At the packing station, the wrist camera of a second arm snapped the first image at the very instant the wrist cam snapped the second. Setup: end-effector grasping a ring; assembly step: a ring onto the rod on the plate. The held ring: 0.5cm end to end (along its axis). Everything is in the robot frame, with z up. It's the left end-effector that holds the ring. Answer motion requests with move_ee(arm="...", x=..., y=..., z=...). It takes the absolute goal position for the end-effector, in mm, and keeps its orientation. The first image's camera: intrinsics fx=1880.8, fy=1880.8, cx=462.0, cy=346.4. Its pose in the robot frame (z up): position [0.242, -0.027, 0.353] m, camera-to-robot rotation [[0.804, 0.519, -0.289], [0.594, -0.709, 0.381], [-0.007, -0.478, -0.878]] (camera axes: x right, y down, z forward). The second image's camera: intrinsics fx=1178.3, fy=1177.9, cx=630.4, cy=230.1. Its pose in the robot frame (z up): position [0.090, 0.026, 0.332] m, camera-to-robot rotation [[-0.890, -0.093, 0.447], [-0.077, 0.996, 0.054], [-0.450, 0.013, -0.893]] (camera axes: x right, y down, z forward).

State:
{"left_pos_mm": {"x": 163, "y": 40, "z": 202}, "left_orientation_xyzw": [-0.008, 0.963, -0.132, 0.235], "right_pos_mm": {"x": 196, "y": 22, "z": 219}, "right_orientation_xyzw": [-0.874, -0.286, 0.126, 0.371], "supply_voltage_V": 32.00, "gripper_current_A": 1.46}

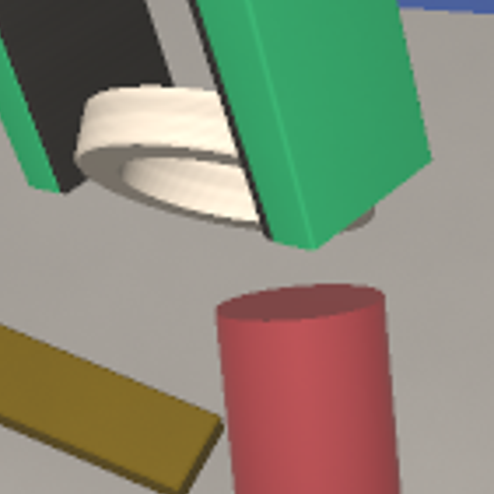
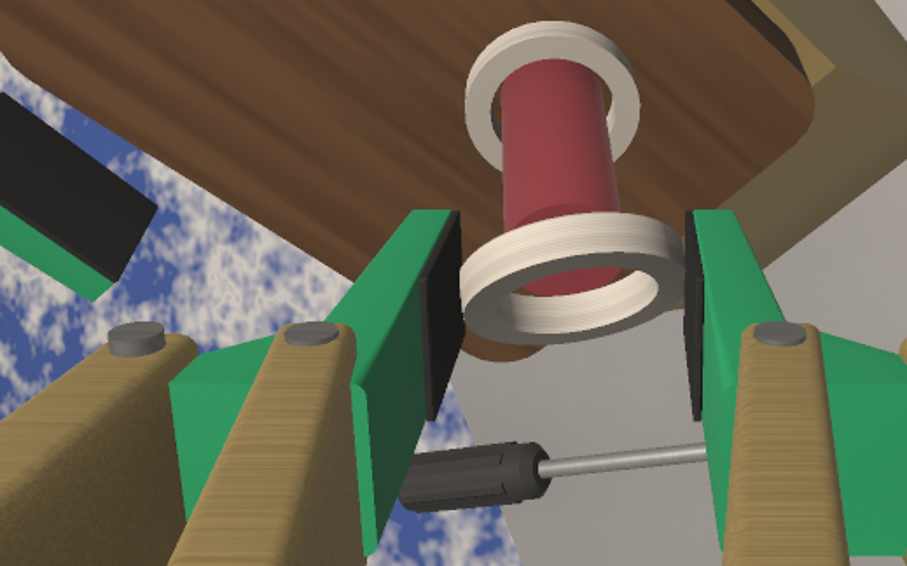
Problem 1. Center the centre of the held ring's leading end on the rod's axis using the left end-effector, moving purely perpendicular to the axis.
move_ee(arm="left", x=165, y=47, z=198)
